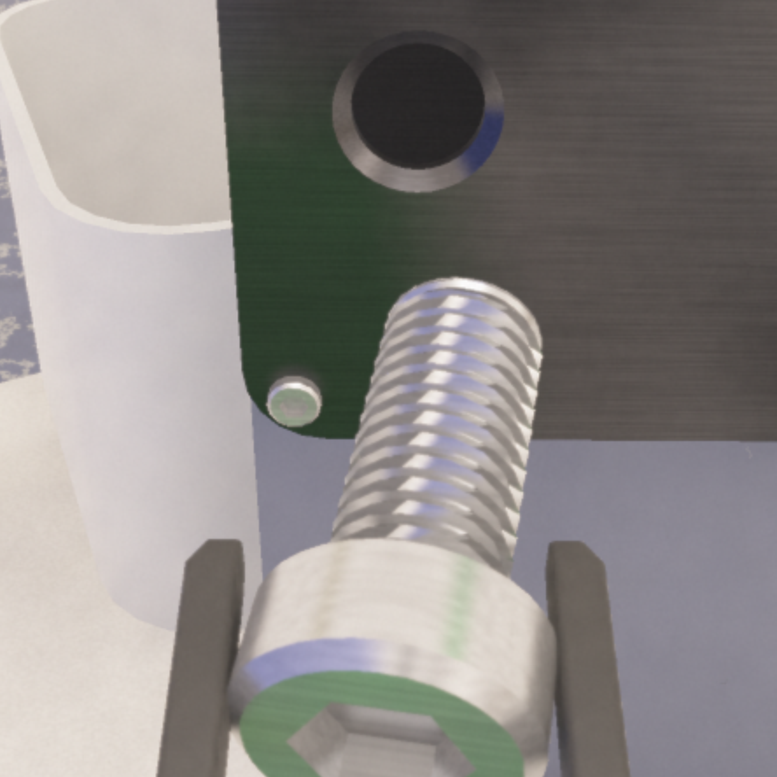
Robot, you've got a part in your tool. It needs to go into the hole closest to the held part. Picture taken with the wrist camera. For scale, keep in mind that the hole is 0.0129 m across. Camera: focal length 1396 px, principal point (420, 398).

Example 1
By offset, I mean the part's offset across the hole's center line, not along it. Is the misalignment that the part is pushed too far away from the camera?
Yes

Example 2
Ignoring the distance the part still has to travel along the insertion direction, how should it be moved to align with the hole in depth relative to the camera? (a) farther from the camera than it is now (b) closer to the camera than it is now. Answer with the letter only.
b

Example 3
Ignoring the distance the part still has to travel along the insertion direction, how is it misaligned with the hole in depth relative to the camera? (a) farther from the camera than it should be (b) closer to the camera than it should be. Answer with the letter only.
a

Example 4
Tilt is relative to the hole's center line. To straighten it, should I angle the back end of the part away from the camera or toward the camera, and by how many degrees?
Toward the camera, 9 degrees

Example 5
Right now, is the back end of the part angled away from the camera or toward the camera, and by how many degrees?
Away from the camera, 9 degrees

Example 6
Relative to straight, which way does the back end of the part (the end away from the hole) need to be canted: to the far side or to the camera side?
Camera side

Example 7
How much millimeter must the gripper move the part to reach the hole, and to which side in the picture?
3.0 mm to the left

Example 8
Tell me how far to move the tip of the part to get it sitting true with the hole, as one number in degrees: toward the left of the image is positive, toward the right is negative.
10°
